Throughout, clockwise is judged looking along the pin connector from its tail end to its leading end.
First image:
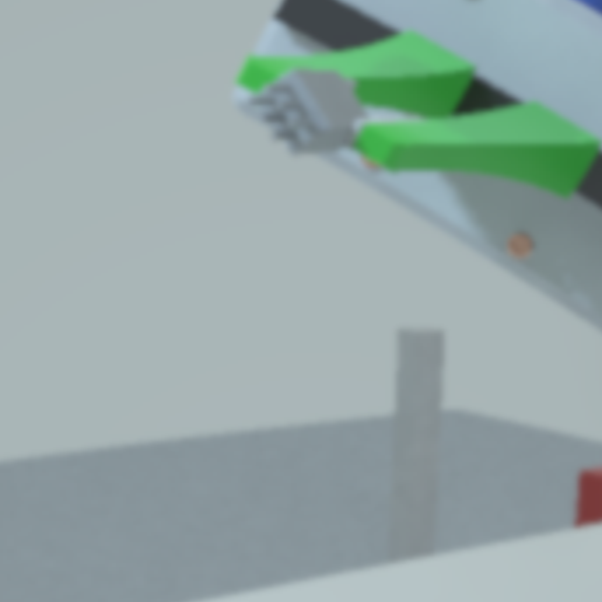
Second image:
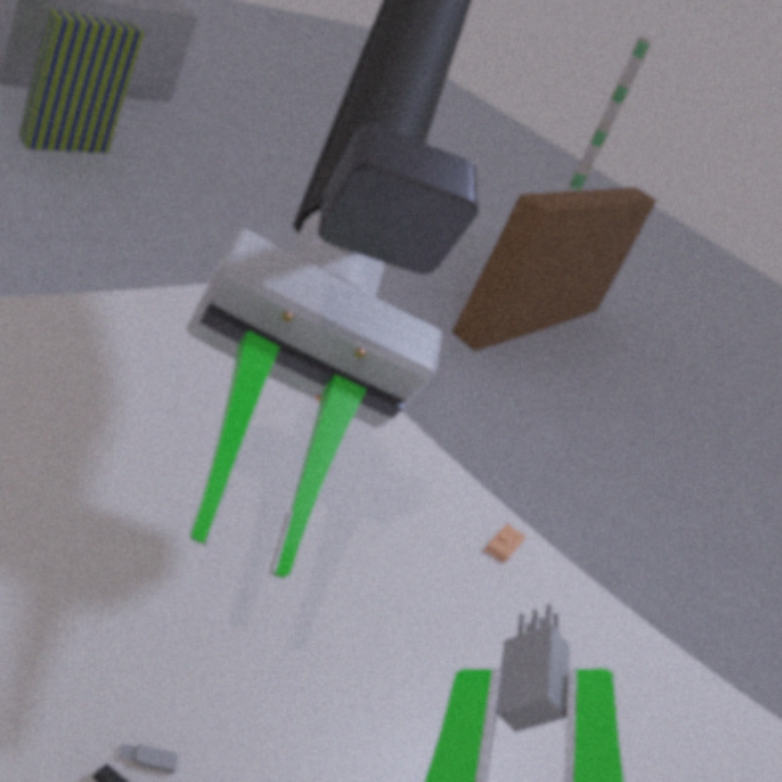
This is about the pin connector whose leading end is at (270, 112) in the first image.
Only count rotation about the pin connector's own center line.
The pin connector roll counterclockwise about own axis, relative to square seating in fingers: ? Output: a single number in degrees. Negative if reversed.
+28
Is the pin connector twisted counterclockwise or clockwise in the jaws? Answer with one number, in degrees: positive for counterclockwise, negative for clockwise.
+28
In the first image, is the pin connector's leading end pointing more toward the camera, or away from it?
toward
